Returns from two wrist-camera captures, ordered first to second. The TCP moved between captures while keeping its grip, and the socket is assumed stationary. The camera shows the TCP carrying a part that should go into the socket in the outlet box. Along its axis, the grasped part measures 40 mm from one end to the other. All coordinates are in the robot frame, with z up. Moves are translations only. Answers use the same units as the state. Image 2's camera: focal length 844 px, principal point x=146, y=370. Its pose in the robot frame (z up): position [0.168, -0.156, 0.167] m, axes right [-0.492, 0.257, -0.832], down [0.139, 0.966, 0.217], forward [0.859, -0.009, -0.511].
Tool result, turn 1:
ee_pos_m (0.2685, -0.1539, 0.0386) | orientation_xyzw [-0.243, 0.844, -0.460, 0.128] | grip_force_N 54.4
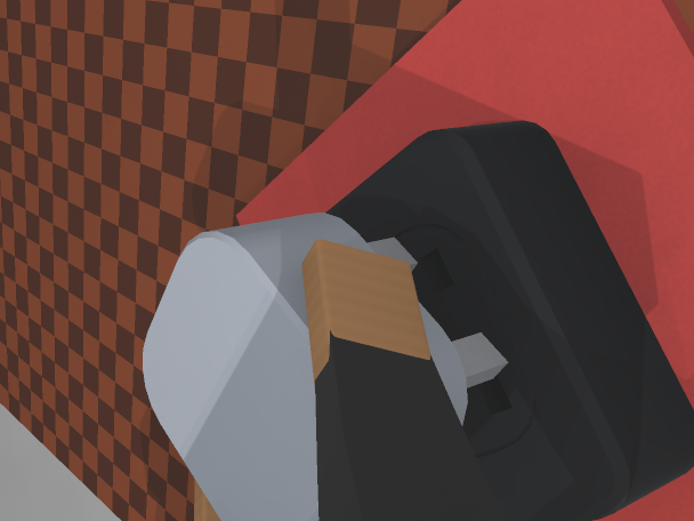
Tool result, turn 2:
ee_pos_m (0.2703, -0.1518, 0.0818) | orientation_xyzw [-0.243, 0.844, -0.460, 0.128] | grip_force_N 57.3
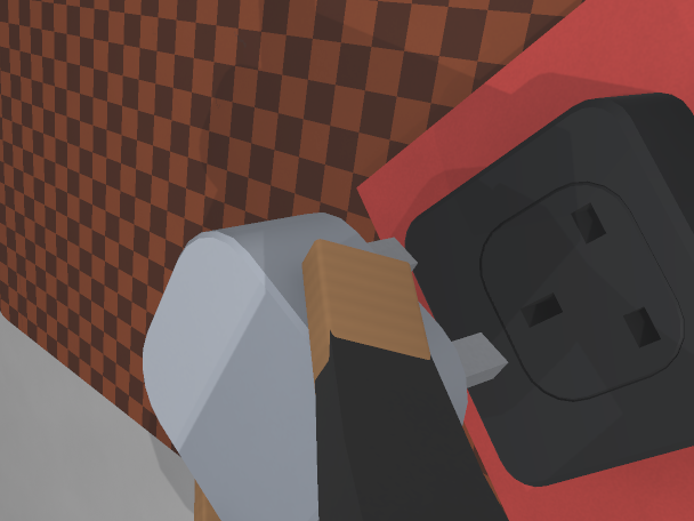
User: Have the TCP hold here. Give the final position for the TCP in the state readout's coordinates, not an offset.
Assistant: (0.2703, -0.1518, 0.0818)
